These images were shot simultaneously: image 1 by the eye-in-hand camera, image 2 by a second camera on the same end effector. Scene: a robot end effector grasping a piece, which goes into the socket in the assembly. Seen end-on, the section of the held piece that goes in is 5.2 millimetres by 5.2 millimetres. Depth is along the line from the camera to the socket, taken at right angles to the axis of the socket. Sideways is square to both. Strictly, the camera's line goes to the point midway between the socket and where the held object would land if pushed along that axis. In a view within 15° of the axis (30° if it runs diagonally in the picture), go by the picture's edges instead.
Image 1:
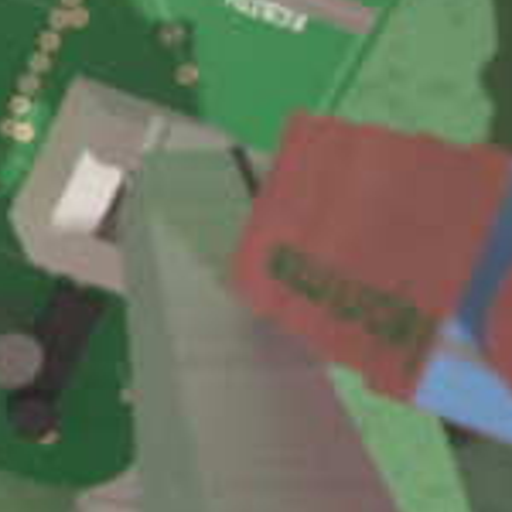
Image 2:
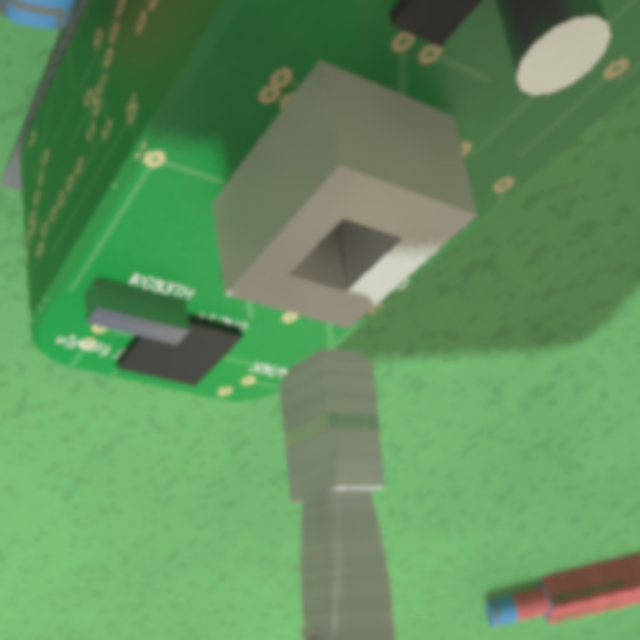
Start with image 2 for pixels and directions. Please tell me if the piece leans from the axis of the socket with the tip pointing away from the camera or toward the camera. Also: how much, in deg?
Toward, 15°

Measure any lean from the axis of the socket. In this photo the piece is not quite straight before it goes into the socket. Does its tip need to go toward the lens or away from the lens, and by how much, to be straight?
Away from the lens, 15°

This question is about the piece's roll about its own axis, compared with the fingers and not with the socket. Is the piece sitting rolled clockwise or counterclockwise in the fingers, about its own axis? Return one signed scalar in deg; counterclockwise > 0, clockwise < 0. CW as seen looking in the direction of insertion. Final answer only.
-20

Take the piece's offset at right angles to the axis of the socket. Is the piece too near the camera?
No

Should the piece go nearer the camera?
Yes

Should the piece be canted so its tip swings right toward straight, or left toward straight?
Left

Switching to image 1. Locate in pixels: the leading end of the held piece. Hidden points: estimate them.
[169, 161]

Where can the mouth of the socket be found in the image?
[143, 216]

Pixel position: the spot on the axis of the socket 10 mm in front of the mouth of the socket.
[182, 272]

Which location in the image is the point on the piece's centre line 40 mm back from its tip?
[410, 257]

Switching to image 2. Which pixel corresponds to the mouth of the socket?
[344, 257]

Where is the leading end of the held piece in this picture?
[324, 359]

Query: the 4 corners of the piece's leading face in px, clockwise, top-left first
[289, 367], [322, 348], [359, 351], [325, 370]

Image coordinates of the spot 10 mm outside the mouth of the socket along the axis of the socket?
[365, 367]

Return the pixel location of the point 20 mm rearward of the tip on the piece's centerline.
[346, 598]

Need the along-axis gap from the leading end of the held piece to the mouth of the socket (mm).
4.7 mm

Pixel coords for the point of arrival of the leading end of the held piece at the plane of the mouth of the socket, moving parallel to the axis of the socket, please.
[316, 312]

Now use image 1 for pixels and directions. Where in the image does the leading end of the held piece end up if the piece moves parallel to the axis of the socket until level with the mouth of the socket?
[151, 139]
